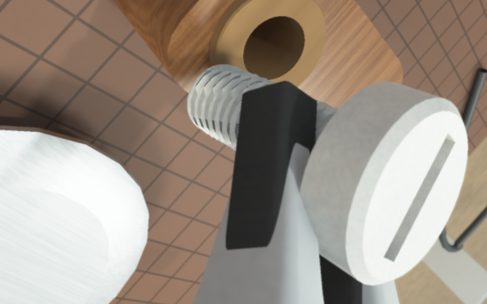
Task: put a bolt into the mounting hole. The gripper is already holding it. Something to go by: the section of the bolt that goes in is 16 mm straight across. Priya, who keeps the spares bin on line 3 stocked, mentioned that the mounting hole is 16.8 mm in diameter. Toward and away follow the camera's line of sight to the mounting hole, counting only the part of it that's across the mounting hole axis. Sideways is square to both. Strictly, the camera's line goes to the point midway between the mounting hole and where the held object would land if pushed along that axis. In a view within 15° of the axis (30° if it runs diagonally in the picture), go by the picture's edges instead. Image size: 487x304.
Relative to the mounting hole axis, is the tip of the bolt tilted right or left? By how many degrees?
left, 15°

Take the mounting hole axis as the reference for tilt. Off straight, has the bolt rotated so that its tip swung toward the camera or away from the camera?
Away from the camera

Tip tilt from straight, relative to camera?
2° away from the camera.

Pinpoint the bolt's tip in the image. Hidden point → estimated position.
[217, 97]

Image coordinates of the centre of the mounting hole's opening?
[275, 49]

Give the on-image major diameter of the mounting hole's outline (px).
70 px

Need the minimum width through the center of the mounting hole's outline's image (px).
54 px

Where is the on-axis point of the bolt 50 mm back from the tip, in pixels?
[402, 188]

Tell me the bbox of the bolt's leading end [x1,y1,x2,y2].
[187, 66, 244, 128]

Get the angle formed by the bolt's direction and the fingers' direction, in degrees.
59°

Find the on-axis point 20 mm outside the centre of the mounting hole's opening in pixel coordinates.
[322, 89]

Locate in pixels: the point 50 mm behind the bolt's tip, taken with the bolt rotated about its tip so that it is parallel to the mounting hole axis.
[354, 259]

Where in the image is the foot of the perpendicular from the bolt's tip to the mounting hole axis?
[285, 57]
